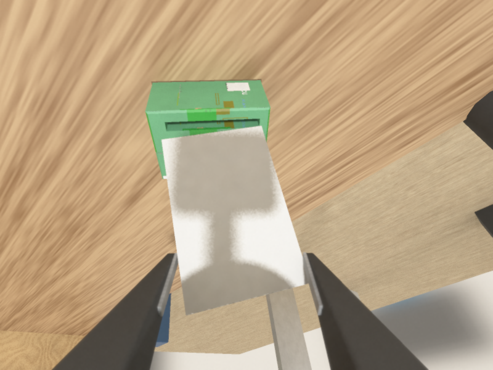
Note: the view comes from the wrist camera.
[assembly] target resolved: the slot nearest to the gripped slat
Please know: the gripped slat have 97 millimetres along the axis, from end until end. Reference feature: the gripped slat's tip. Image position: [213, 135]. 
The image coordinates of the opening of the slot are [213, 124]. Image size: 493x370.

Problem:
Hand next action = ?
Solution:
Tilt the gripped slat's rear end 7° left and 21° towards the camera, pivoting on its tip. Shift the gripped slat 0.7 mm right and 1.4 mm away from the camera. Then push it straight in.
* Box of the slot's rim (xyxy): [164, 118, 259, 131]
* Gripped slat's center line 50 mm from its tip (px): [230, 209]
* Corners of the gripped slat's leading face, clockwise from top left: [161, 139], [261, 125], [259, 131], [163, 145]
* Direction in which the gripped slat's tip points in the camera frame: [-0.23, -0.90, 0.38]
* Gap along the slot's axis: 14.1 mm
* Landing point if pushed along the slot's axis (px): [212, 123]
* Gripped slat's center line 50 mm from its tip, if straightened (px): [217, 193]
